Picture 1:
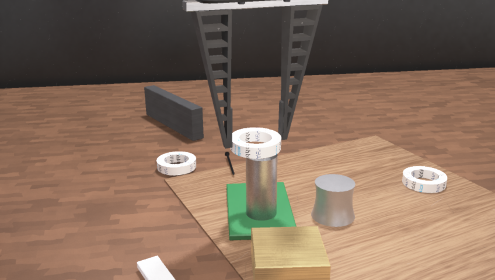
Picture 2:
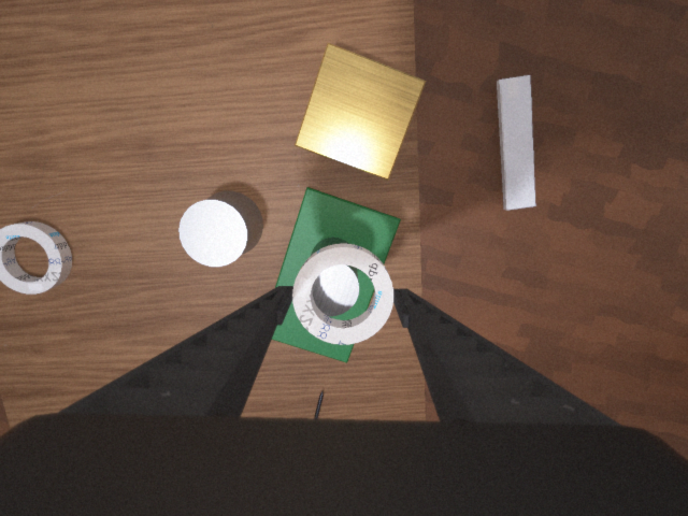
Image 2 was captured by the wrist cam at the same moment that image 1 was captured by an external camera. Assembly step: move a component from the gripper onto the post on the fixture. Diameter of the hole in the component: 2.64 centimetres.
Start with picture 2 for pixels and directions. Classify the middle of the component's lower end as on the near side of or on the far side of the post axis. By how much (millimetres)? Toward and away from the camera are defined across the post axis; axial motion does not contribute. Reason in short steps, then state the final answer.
Picture 2: leading end at (343, 290), post at (329, 288)
Picture 1: leading end at (255, 148), post at (261, 154)
Let g be the gap along the axis, d the offset away from picture 2's camera, and s the offset to the right in picture 2
s ≈ 5.9 mm
In picture 2 it looks 0.0 mm out along the axis: 0.31 g + 0.95 d - 0.05 s = 0.0
In picture 1 it looks 5.3 mm out along the axis: 0.92 g + 0.37 d - 0.13 s = 5.3
Solving: g = 7.4 mm, d = -2.1 mm
Answer: 2.1 mm to the near side

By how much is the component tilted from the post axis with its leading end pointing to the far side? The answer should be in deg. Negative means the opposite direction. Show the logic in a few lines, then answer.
Leading end at (343, 290)
10 mm back along its center line: (343, 297)
If it were straight, that would be at (343, 298)
The difference has a component of 1.0 px to the near side
At about 2.38 px/mm, that's 1.0 / 2.38 = 0.4 mm
Its back end leans asin(0.4 / 10) = 2° that way, so its leading end points to the far side
Answer: 2

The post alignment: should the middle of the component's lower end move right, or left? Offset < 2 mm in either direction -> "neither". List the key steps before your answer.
Leading end at (343, 290), post at (329, 288)
Gap along the axis ≈ 7.5 mm
Pushed straight on, it lands at (343, 285)
Its miss has a component of 13.5 px right
Scale that way ≈ 2.27 px/mm
Offset = 13.5 / 2.27 = 5.9 mm
Answer: Left

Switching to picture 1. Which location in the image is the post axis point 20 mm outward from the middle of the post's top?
(261, 131)

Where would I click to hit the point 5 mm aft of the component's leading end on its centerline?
(255, 142)

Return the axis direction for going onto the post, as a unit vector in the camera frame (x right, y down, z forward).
[0.01, 0.93, 0.36]

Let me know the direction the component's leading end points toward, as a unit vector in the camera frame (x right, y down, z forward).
[-0.01, 0.92, 0.40]

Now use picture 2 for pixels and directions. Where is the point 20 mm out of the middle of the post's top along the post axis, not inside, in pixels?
(327, 304)

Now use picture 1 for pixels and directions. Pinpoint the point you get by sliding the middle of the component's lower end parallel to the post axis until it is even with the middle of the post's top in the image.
(255, 156)

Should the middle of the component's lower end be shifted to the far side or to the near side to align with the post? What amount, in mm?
4.0 mm to the far side

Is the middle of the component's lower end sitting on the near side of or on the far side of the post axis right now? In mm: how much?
4.0 mm to the near side
